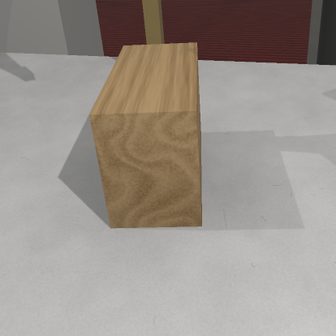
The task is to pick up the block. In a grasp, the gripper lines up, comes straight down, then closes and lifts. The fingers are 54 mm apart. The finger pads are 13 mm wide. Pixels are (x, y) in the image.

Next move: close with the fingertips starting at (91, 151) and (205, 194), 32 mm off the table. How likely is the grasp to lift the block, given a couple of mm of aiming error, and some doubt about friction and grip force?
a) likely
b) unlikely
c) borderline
b
